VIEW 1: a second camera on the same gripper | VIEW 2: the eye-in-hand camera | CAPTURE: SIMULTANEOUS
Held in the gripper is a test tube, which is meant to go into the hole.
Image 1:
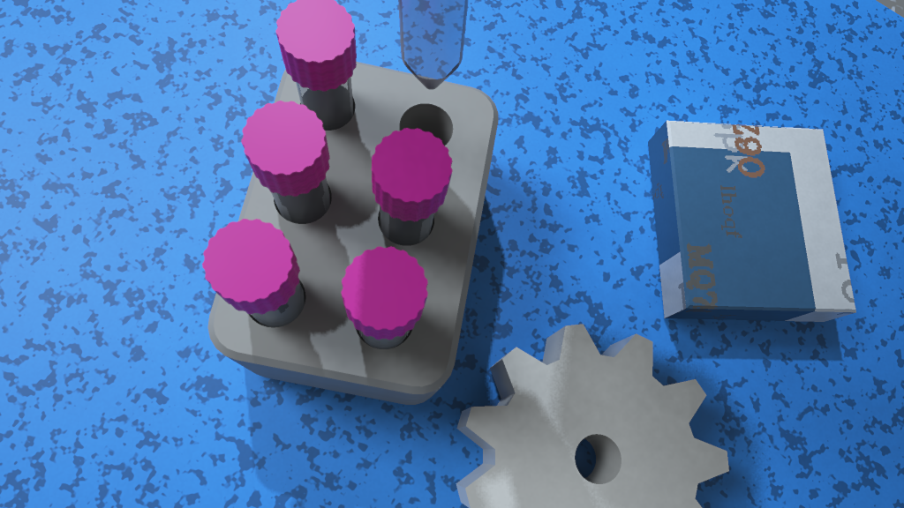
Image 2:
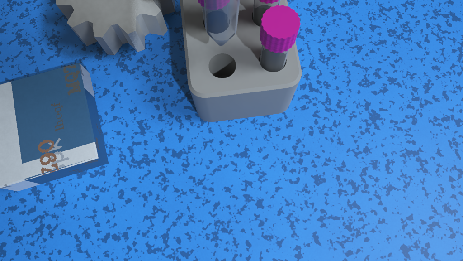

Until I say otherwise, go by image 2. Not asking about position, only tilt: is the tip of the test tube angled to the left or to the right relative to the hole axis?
left
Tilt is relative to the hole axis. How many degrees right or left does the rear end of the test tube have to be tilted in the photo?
3° left.
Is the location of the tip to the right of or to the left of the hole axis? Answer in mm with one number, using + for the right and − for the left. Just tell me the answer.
0.2
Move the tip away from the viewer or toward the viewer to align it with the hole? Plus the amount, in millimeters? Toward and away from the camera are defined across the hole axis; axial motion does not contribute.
0.1 mm toward
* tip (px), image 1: [431, 83]
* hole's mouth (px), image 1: [426, 127]
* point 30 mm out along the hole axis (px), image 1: [439, 36]
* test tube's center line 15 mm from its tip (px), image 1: [432, 30]
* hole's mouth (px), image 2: [222, 65]
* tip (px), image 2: [220, 42]
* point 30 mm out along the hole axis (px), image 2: [218, 18]
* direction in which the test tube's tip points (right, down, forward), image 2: [-0.05, 0.29, 0.96]
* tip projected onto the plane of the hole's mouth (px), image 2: [222, 65]
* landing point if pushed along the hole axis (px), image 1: [425, 127]
